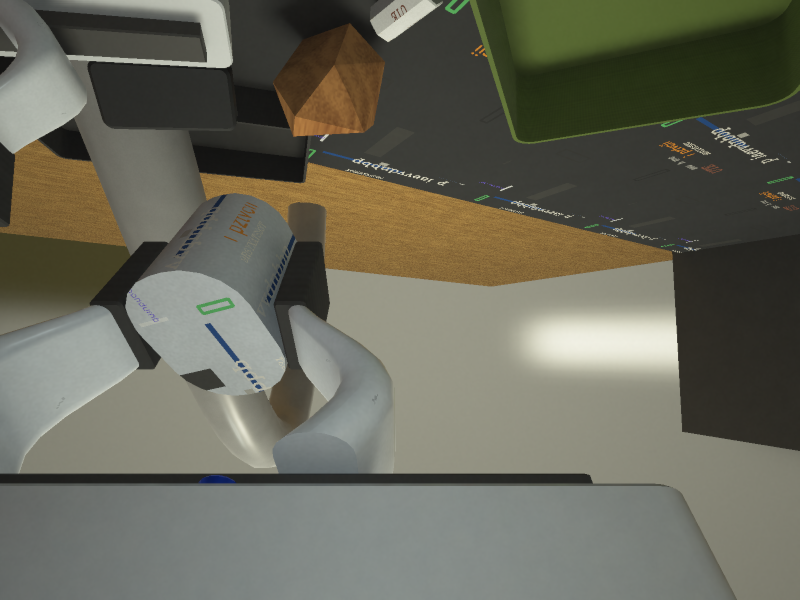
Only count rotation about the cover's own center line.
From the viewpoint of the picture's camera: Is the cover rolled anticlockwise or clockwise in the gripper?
Anticlockwise
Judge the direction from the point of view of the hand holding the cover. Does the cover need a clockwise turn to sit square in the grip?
Yes
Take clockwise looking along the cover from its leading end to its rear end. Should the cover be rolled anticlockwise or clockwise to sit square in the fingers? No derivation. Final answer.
Anticlockwise
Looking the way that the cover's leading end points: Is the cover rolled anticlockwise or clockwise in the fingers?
Anticlockwise
